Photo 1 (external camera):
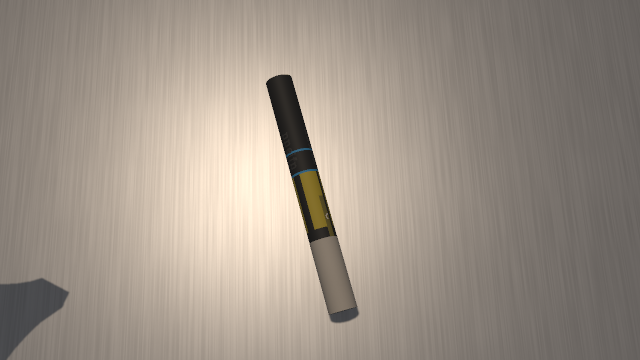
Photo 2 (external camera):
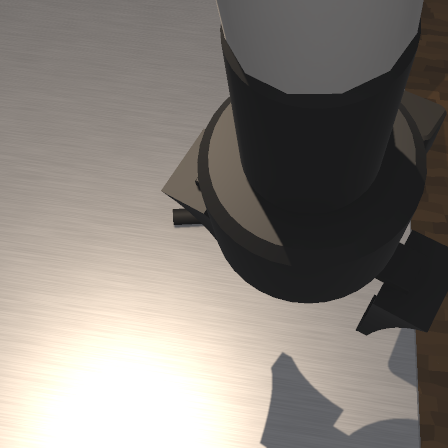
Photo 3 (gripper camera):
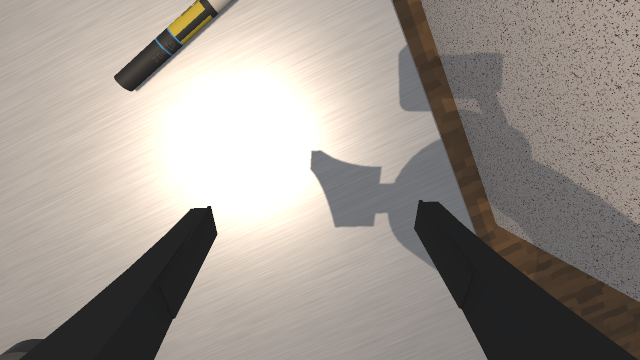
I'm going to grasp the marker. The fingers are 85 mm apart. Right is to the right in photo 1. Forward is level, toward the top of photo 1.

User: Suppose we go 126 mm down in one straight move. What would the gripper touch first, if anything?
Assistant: Nothing
